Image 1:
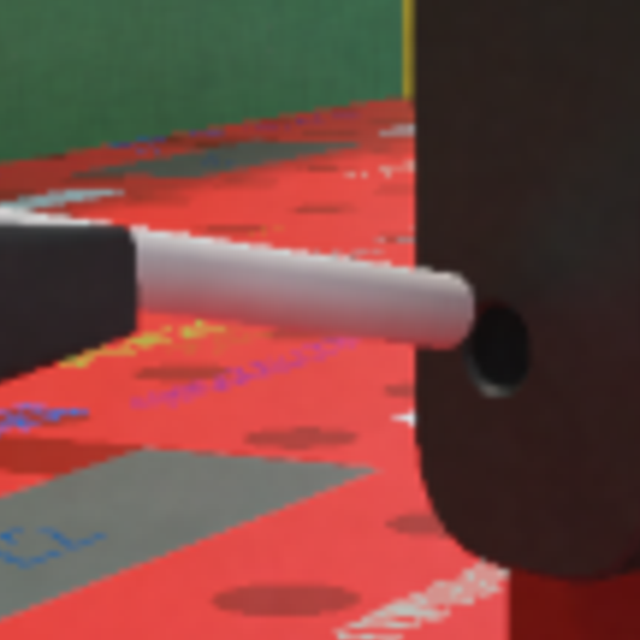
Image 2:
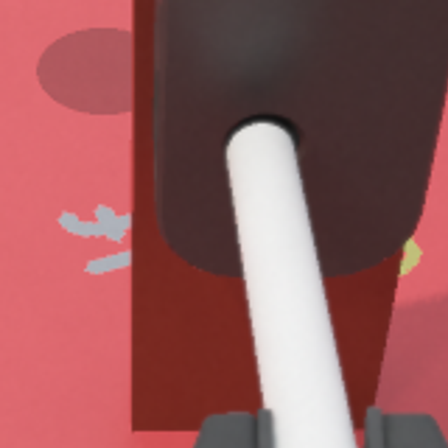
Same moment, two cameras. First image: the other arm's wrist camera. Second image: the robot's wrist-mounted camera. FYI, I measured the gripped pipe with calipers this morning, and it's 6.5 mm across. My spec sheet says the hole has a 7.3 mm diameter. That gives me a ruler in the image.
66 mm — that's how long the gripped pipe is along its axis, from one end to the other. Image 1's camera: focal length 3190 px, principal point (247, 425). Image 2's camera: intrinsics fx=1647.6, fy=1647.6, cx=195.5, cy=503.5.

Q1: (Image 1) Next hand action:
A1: Swing the gripped pipe's tail end 11.0° toward the bottom of the picture and 3.5° away from the viewer, pivoting on its leading end. Move the gripped pipe 3.8 mm toward the bottom of the picture. Then guide it straight in.
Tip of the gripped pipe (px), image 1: (446, 311)
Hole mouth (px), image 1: (496, 348)
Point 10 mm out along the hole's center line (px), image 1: (413, 361)
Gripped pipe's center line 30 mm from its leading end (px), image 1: (186, 276)
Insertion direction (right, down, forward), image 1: [0.75, -0.13, 0.64]
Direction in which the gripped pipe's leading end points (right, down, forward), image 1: [0.73, 0.07, 0.68]
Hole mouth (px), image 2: (264, 146)
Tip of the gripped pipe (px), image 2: (260, 153)
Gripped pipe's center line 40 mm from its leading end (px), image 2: (307, 413)
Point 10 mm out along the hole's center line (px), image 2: (270, 216)
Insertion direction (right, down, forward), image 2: [-0.04, -0.81, 0.59]
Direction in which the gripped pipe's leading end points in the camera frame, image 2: [-0.06, -0.67, 0.74]
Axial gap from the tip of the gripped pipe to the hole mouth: 5.1 mm
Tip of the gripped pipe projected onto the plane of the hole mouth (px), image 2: (257, 117)
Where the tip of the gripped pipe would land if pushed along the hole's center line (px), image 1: (488, 305)

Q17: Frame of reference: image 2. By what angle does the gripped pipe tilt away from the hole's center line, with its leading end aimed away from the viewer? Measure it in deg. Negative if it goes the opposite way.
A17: 11.3

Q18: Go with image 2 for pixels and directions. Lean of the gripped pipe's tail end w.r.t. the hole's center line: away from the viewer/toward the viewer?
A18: Toward
